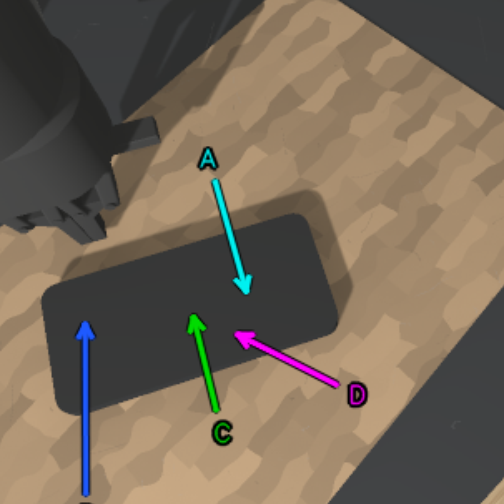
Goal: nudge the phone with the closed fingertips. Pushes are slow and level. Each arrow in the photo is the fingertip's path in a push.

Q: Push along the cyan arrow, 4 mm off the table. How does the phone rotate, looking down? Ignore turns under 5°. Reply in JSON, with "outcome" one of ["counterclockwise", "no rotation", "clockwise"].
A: {"outcome": "clockwise"}

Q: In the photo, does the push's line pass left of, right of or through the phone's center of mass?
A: Right of it

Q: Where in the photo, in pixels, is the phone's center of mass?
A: [190, 309]

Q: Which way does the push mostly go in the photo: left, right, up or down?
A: down

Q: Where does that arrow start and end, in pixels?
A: From [215, 181] to [246, 291]
